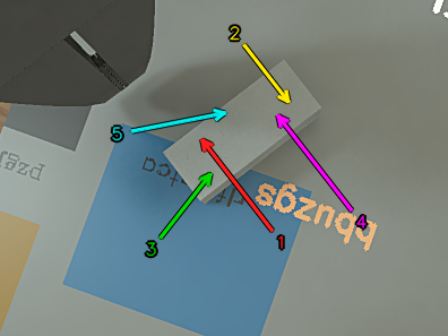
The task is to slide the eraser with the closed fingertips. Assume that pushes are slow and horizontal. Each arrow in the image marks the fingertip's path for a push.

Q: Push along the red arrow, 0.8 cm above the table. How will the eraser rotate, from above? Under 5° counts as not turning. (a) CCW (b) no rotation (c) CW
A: c
